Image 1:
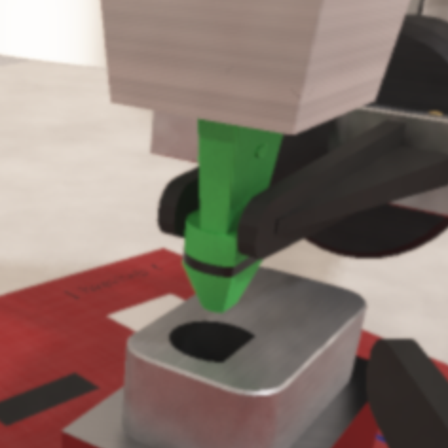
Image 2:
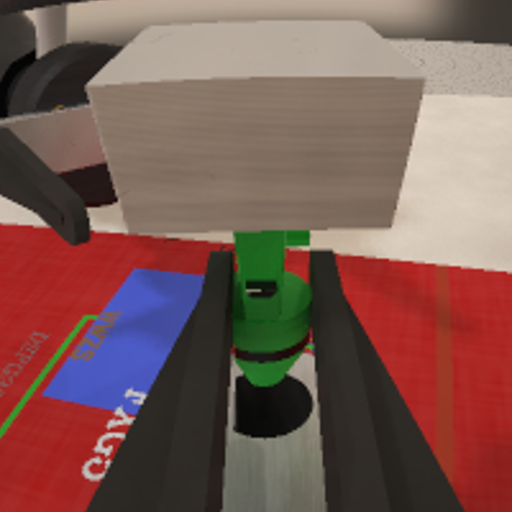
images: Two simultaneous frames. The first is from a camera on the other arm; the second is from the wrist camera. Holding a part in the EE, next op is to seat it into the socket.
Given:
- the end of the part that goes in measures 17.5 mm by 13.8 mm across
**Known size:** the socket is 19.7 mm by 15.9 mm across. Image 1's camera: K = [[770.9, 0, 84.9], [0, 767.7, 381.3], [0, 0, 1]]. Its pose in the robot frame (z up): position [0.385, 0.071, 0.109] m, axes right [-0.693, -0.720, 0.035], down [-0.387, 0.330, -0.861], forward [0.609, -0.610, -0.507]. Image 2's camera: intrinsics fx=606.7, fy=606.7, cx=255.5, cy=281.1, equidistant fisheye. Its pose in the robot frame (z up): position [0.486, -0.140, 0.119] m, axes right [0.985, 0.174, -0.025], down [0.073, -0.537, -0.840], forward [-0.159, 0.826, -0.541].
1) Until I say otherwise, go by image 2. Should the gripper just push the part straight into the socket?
Yes. It's lined up and straight, so push it straight in.

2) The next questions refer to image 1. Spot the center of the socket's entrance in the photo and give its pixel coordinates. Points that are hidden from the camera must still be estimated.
(214, 340)

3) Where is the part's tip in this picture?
(219, 305)

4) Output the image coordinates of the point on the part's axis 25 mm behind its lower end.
(235, 188)

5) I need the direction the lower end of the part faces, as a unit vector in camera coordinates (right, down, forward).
[-0.03, 0.86, 0.51]

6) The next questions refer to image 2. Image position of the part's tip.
(263, 372)

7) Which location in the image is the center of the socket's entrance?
(264, 402)

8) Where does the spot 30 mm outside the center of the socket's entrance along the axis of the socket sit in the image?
(261, 276)

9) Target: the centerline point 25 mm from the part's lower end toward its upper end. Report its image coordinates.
(261, 260)

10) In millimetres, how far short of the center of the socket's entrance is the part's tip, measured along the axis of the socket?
8.3 mm

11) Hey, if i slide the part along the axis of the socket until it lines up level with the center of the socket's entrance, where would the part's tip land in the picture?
(264, 403)

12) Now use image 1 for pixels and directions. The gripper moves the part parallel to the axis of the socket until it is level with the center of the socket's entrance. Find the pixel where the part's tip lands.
(215, 340)
